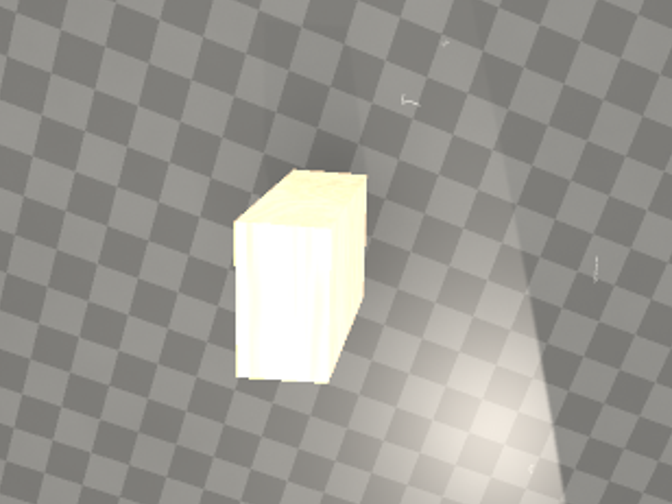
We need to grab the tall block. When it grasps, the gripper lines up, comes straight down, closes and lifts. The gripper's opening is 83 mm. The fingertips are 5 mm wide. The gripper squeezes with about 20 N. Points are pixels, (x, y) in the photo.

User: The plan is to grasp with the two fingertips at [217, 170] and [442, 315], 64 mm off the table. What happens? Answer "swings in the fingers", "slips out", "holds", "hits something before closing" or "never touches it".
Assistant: holds
